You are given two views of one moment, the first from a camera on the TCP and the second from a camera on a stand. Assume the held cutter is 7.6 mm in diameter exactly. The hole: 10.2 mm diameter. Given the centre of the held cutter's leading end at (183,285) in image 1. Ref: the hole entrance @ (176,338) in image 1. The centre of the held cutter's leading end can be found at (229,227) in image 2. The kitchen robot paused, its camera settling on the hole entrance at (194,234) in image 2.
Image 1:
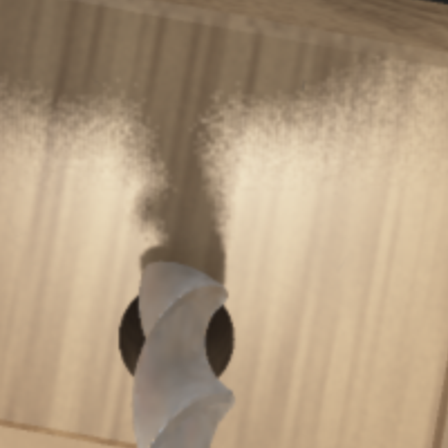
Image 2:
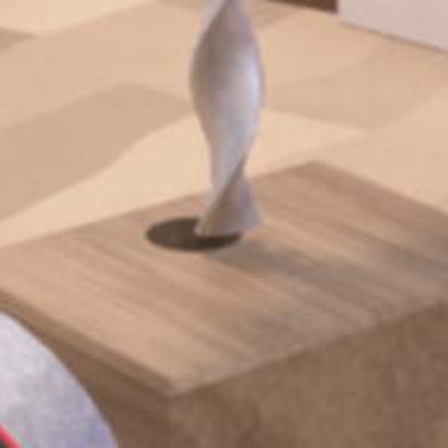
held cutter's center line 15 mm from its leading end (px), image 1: (183,362)
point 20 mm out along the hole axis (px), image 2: (189,53)
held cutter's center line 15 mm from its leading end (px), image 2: (226,91)
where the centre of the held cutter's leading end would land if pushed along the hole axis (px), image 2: (229,248)
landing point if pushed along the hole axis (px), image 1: (183,274)
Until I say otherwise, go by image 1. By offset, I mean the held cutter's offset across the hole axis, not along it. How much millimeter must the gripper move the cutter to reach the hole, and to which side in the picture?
1 mm to the left
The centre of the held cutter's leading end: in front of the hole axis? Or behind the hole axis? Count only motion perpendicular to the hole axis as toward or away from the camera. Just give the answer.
in front
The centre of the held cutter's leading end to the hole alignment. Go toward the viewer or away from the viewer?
away
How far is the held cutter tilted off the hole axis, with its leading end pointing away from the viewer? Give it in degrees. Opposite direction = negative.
0
